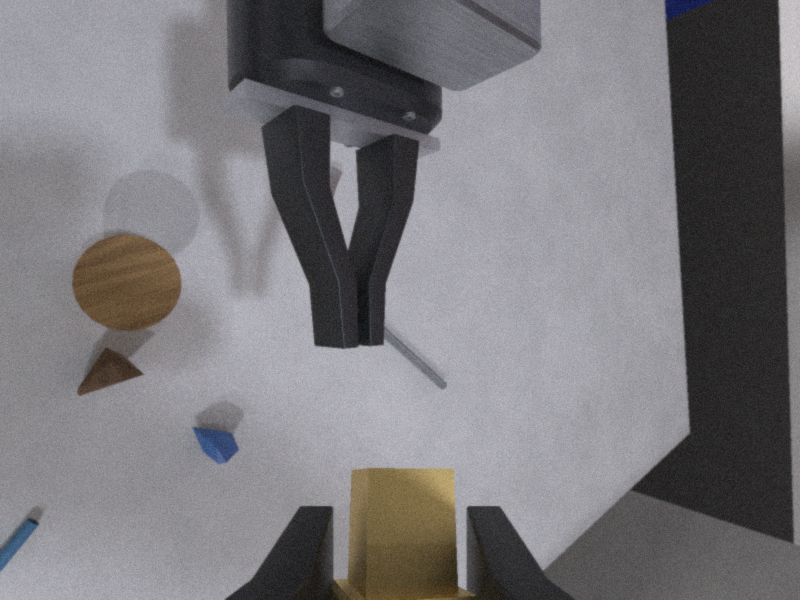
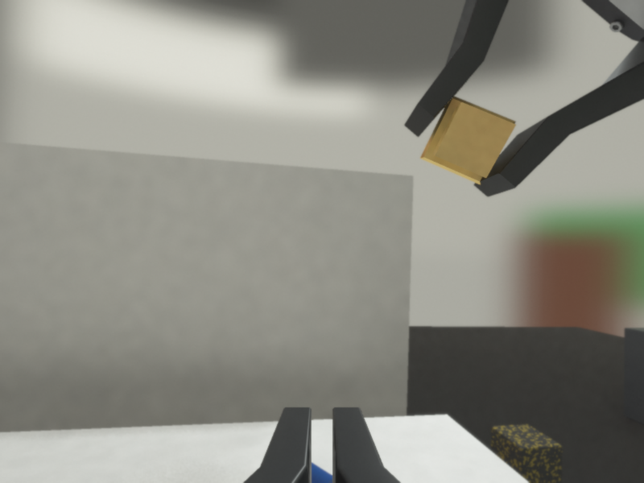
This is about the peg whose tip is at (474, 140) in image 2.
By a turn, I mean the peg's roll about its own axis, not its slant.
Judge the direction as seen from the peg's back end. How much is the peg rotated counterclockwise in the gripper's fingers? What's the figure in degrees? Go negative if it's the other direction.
-16

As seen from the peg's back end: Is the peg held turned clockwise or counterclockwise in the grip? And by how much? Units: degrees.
Clockwise, 16°

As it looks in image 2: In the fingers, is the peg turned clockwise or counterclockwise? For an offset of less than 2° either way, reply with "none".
Counterclockwise

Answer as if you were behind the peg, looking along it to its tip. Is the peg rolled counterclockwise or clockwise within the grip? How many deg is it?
Clockwise, 16°
